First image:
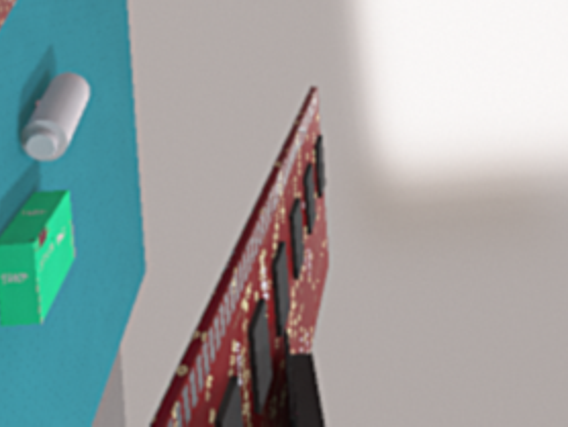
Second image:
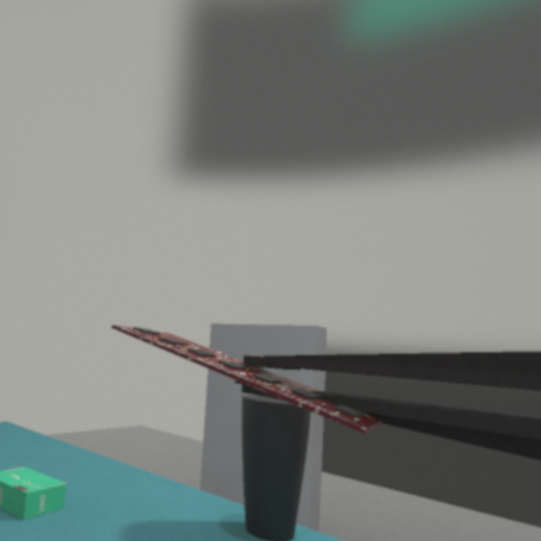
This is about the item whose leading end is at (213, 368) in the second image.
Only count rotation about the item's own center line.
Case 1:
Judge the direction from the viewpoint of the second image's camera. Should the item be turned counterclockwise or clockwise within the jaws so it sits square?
Counterclockwise
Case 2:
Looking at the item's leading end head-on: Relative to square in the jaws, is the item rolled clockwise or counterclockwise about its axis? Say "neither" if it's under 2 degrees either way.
Clockwise
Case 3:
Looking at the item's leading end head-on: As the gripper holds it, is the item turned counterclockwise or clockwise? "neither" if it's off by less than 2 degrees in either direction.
Clockwise
